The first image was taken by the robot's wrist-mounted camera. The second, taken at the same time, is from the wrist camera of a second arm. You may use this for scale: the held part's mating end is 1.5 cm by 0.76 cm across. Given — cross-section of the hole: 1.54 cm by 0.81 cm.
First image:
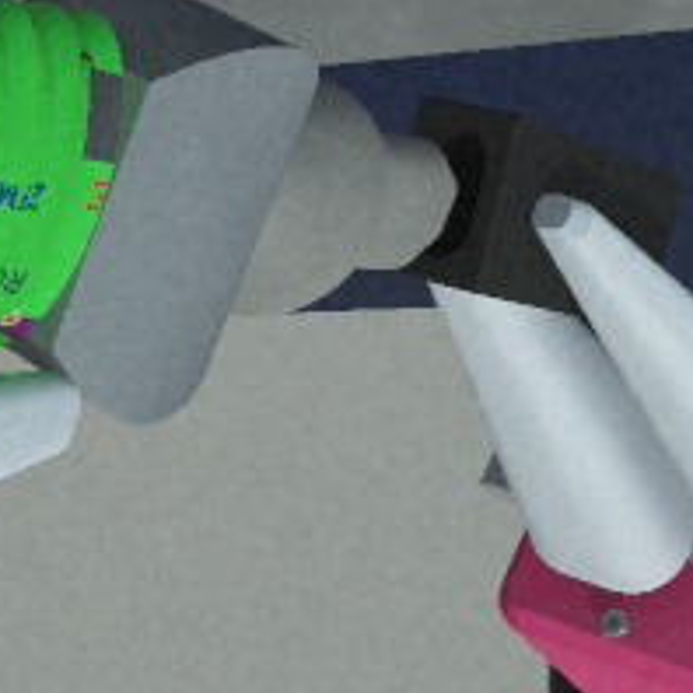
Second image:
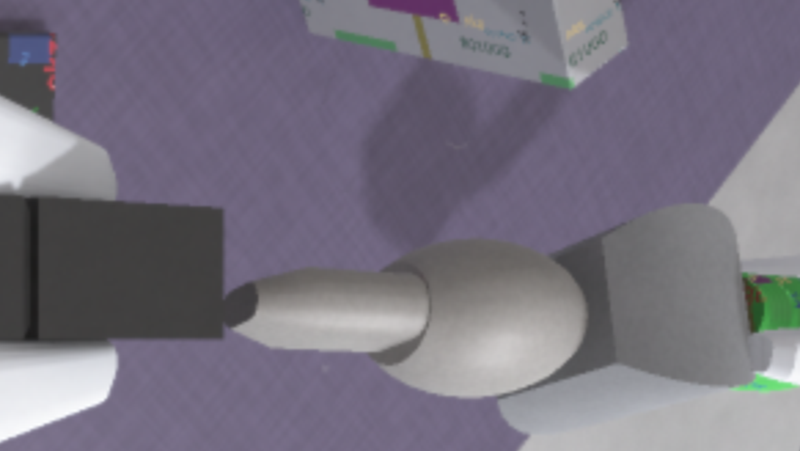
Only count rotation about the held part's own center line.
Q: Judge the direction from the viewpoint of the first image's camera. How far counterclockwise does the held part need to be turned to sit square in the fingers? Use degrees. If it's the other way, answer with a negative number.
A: 24
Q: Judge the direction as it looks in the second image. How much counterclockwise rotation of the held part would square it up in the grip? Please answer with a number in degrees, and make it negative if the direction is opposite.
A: -24
